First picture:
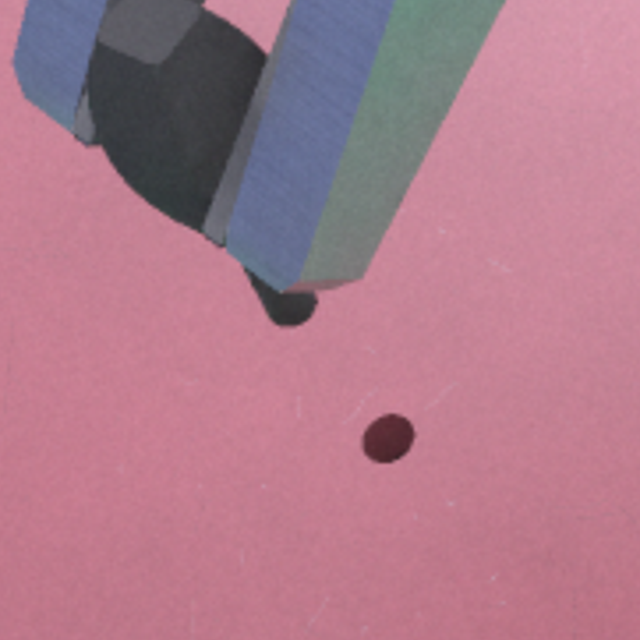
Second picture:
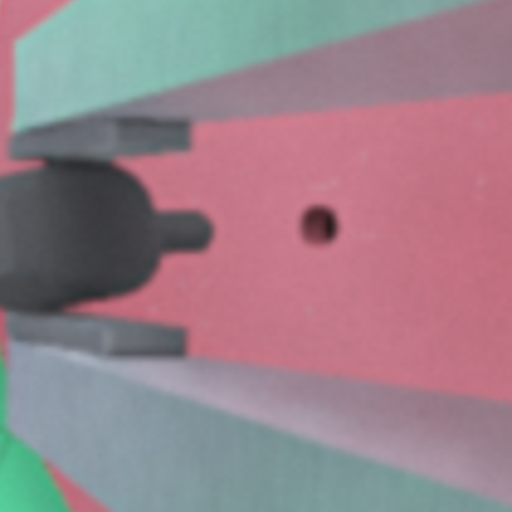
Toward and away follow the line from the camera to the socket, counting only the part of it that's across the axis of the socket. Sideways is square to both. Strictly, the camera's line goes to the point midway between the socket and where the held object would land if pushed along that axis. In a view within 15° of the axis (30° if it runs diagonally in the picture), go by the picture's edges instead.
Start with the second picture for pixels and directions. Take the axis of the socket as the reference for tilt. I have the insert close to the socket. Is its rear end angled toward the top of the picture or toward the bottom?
Bottom
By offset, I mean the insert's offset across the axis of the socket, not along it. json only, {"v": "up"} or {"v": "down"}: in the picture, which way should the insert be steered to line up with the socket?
{"v": "up"}
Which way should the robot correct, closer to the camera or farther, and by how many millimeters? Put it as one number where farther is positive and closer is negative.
-0.7 mm
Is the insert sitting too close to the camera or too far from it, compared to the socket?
Too far
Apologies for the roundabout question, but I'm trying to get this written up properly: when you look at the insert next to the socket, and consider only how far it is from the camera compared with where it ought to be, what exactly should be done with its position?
Move it closer to the camera
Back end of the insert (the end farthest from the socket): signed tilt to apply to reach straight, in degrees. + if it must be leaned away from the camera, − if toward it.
4°
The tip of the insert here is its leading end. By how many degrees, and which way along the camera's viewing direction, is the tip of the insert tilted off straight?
4° away from the camera
